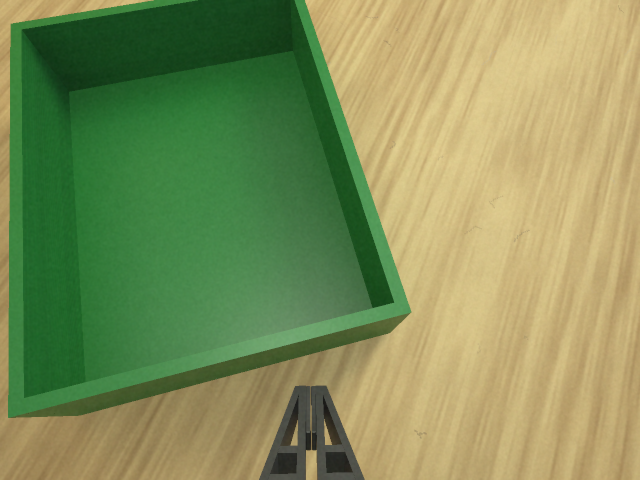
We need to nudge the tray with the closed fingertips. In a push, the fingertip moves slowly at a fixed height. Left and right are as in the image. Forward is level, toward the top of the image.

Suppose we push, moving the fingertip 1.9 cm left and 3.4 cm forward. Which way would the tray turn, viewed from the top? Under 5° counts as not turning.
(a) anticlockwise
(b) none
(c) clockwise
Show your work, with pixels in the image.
The push goes from (310, 394) to (250, 280).
In the image, it goes mostly up.
The center of mass is at (201, 184). Projected to the push's height, it's at (189, 159).
The push's line passes through the center of mass.
Pushing up, through the center of mass, slides it with almost no turn.
Answer: b
